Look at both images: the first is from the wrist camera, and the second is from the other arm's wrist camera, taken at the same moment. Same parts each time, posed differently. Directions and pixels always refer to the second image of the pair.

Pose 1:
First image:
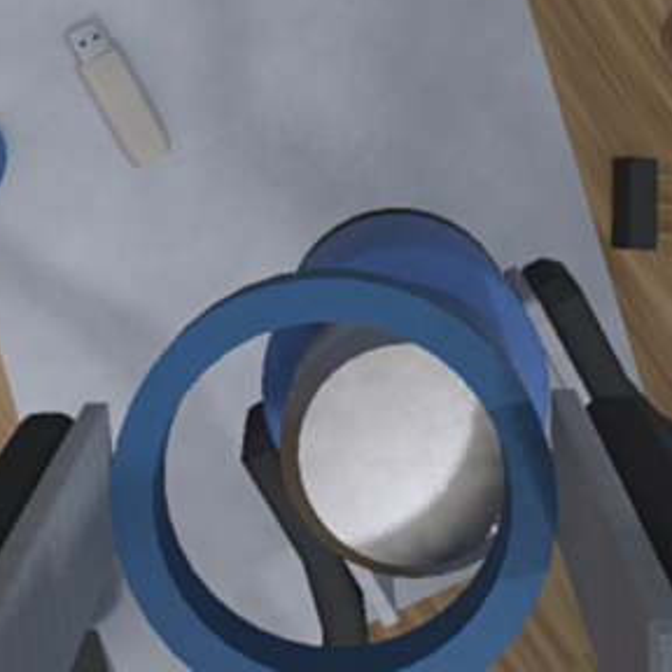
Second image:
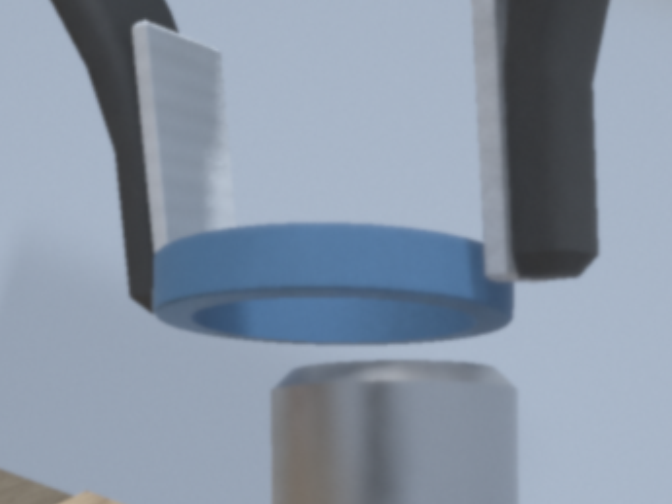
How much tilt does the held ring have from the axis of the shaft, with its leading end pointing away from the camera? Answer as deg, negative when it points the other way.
0
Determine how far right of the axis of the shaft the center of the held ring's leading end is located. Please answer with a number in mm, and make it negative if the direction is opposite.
-6.0
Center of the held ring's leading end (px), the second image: [335, 323]
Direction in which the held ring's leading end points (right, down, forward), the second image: [-0.01, 1.00, 0.00]
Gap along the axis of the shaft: 5.4 mm

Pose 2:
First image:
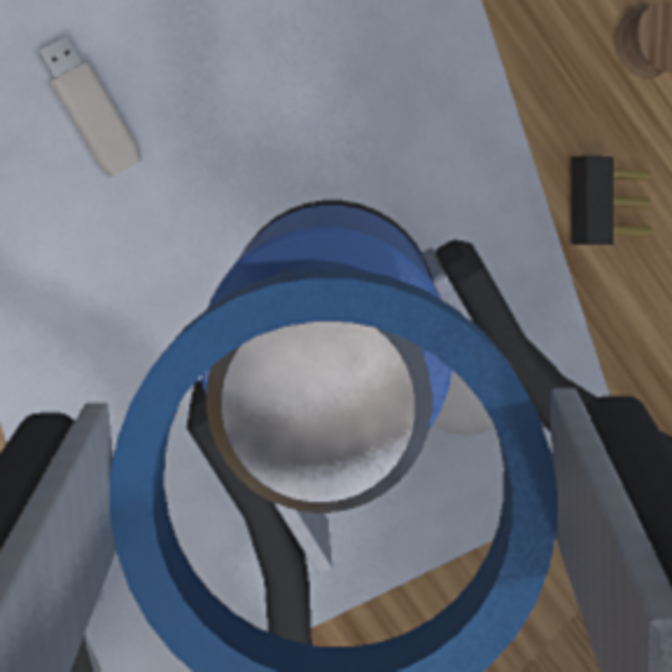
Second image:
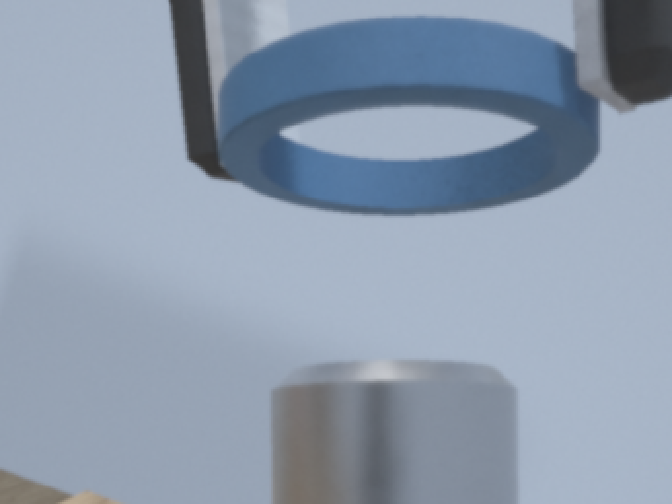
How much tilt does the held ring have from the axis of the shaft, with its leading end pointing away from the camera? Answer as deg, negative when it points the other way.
0
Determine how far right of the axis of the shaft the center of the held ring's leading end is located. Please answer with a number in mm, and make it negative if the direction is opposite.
1.5
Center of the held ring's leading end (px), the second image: [407, 165]
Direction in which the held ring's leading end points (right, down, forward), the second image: [0.01, 1.00, 0.00]
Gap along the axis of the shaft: 20.2 mm
